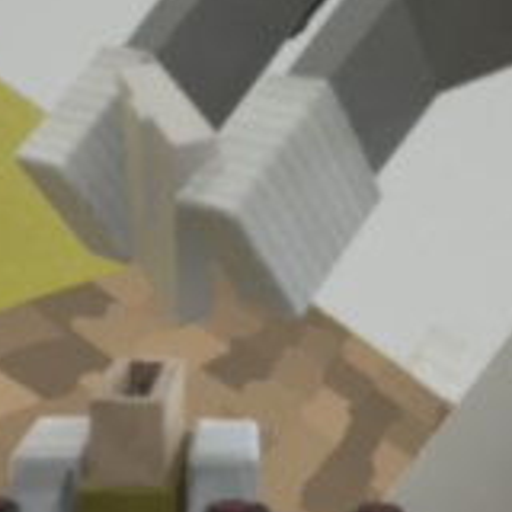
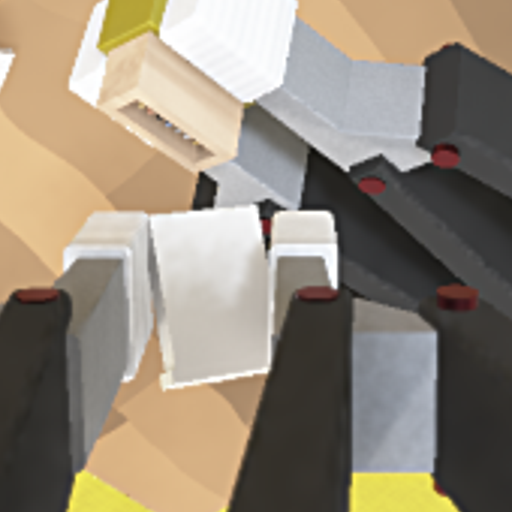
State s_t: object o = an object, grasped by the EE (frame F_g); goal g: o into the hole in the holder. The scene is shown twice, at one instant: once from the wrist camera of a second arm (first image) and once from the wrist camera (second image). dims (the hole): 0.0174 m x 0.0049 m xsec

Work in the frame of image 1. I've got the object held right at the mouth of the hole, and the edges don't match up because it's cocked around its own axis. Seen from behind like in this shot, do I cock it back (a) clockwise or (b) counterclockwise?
a

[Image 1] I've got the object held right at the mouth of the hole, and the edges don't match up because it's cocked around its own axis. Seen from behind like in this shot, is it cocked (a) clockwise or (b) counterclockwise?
b

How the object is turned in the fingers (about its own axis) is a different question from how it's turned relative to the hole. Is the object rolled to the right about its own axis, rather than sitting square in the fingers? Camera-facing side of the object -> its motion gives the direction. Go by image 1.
No

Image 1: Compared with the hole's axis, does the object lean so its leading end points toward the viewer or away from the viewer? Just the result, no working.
Away

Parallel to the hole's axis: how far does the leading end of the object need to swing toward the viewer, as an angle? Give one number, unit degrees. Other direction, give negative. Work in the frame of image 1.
25

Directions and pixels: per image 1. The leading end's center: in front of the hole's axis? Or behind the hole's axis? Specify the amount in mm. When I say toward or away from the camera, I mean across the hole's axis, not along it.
In front, 6 mm

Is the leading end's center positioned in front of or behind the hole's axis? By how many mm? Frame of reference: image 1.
In front, 6 mm

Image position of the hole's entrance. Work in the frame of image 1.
(139, 377)

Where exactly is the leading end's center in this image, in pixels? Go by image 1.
(169, 284)

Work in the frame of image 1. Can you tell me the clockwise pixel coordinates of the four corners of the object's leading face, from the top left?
(129, 252), (162, 244), (213, 320), (177, 329)

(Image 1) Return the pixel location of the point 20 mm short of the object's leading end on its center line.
(165, 137)

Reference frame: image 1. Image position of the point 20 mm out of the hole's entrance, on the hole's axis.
(137, 222)

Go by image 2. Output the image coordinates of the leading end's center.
(198, 213)

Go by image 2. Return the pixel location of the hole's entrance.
(167, 132)

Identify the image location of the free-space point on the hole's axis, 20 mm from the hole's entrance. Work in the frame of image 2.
(144, 246)

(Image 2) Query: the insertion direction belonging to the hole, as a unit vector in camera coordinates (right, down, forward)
[0.10, -0.83, 0.55]

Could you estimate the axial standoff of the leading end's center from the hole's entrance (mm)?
13 mm

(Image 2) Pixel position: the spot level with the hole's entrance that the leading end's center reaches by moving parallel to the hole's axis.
(211, 140)

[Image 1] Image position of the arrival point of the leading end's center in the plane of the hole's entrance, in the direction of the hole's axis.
(170, 389)
